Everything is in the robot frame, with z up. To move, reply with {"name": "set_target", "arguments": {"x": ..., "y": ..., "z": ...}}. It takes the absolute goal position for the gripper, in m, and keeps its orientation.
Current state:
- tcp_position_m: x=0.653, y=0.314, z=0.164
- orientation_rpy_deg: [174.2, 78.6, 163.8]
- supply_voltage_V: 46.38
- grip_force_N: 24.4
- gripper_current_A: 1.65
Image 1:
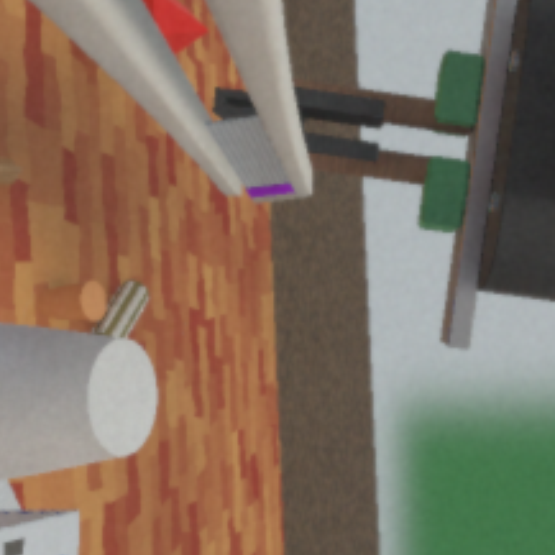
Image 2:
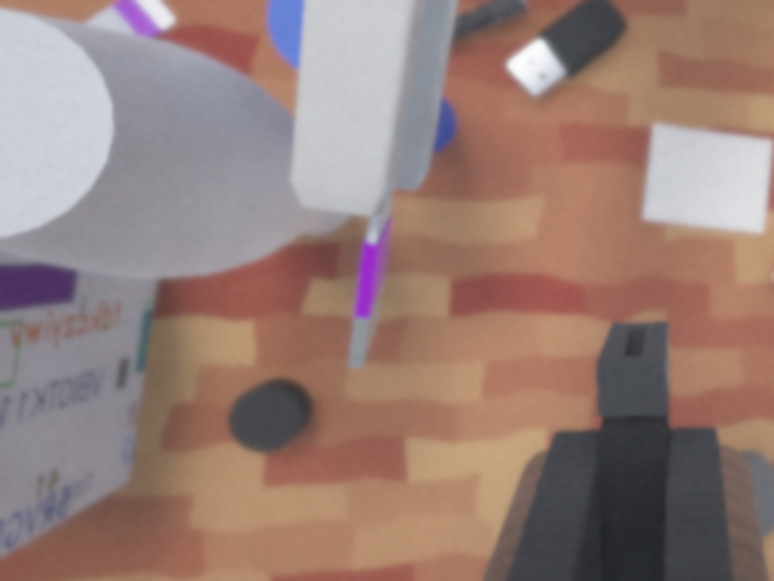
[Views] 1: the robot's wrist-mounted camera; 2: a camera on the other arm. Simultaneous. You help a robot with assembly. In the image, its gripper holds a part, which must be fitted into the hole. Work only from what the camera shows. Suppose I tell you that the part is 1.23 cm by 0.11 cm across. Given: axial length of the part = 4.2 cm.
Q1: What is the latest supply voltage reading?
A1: 46.38 V
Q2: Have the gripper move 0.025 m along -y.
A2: {"name": "set_target", "arguments": {"x": 0.653, "y": 0.289, "z": 0.164}}
